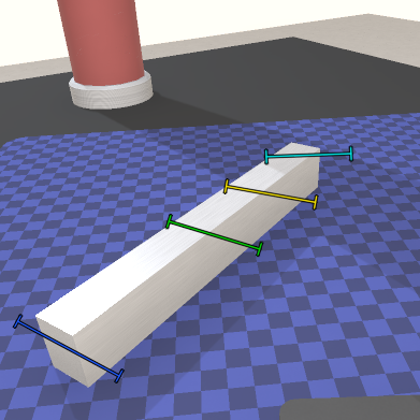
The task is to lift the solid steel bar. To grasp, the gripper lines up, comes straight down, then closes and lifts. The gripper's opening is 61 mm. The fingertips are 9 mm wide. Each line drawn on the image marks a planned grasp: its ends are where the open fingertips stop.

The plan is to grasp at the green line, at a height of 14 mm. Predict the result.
It's held firmly, and lifts cleanly.
